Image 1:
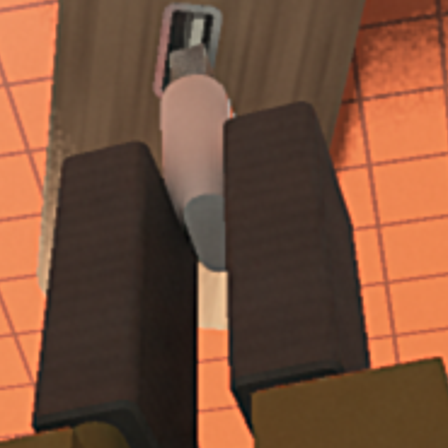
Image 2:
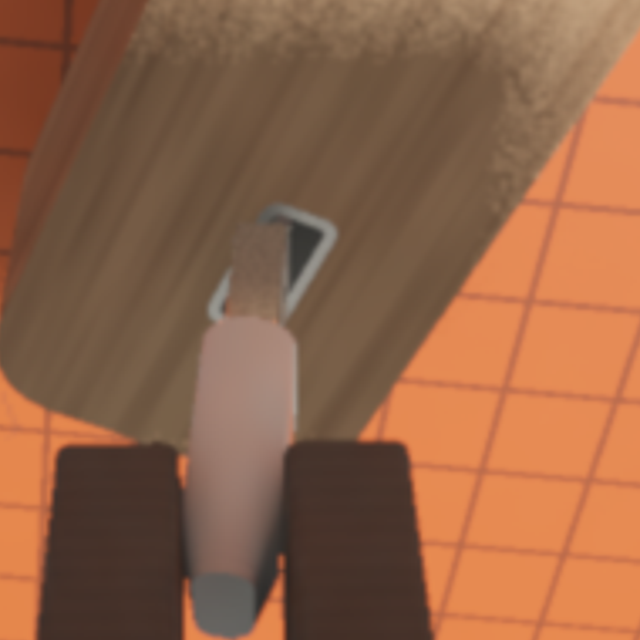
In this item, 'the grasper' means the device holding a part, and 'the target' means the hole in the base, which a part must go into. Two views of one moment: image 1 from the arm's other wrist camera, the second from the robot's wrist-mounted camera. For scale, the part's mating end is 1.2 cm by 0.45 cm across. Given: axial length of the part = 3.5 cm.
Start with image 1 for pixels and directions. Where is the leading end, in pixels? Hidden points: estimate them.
(200, 88)
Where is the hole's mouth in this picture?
(187, 53)
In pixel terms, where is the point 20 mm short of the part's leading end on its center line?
(207, 162)
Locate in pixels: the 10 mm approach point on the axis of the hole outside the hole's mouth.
(187, 99)
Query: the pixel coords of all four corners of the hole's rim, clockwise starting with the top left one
(172, 9), (214, 13), (201, 96), (160, 92)
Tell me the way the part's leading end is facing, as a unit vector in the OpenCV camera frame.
[-0.02, -0.43, 0.90]
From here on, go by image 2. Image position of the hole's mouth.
(271, 272)
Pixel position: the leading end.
(263, 269)
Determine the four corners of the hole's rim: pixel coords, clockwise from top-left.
(274, 211), (327, 231), (267, 330), (216, 312)
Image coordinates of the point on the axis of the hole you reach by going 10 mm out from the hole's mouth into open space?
(271, 342)
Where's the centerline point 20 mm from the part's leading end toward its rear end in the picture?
(242, 447)
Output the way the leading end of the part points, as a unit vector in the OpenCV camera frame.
[0.11, -0.78, 0.61]
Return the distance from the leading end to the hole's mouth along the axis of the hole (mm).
3.7 mm
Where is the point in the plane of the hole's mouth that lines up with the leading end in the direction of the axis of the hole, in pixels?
(263, 244)
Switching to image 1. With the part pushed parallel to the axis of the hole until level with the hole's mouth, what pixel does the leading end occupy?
(200, 72)
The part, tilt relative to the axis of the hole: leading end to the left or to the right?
left
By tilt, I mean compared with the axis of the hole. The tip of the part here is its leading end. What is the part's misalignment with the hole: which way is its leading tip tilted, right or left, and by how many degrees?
Left, 2 degrees
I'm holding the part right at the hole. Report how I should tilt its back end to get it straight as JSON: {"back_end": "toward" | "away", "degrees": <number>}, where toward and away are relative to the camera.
{"back_end": "away", "degrees": 11}
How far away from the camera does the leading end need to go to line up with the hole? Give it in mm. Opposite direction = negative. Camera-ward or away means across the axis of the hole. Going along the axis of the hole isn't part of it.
-2.9
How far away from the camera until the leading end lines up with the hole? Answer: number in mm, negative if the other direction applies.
-2.9
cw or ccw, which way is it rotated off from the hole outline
ccw
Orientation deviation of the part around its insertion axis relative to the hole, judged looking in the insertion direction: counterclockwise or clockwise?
counterclockwise
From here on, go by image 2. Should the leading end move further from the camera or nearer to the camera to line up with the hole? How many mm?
further, 3.2 mm
